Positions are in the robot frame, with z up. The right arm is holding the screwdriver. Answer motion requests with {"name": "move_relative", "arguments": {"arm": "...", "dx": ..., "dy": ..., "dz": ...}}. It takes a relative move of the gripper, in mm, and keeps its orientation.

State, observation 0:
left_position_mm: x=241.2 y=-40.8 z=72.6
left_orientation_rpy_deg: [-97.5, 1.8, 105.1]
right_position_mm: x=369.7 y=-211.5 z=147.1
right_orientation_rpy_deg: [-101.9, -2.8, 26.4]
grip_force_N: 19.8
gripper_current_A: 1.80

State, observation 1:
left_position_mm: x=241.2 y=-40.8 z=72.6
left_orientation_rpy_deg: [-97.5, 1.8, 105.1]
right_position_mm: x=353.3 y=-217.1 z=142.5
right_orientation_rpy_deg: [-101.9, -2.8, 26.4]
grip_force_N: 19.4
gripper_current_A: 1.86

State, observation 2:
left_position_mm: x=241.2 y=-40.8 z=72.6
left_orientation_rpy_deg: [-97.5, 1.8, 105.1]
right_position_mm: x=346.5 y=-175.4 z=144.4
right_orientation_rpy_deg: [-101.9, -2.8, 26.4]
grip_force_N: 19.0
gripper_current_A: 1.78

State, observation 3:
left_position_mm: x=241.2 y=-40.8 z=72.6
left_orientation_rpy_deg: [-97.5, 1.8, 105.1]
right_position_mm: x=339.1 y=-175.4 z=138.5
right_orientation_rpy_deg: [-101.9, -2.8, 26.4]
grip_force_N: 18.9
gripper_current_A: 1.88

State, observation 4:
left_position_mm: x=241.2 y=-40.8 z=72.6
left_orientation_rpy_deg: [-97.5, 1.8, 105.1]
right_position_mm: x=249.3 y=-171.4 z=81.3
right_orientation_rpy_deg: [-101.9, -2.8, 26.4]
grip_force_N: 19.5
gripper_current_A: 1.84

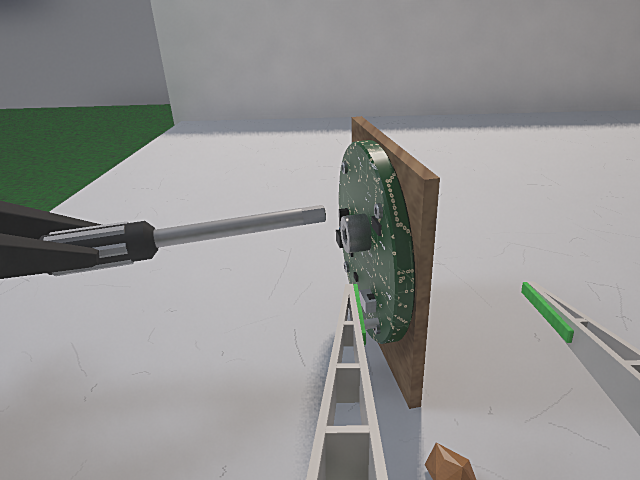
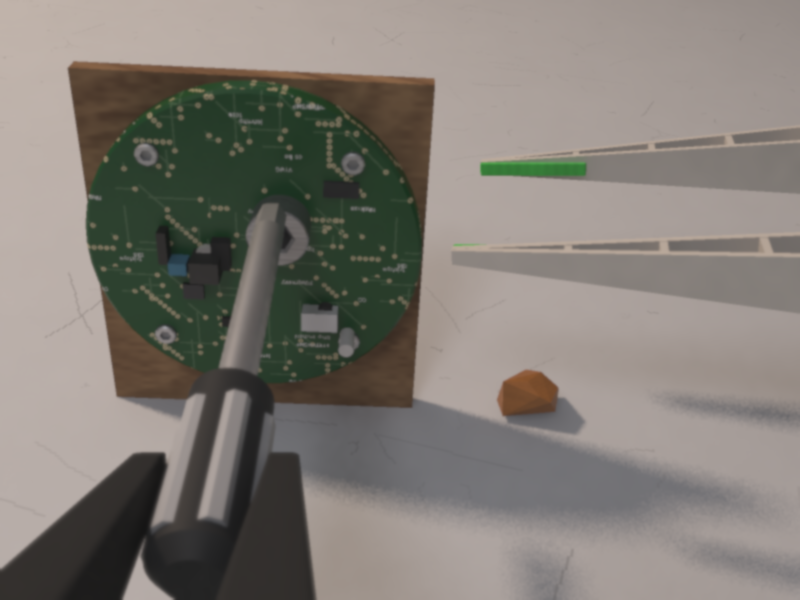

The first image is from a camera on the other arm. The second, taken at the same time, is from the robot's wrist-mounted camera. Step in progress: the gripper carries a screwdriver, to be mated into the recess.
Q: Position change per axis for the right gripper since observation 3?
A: x=-89.8 y=4.0 z=-57.2
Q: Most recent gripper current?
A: 1.84 A
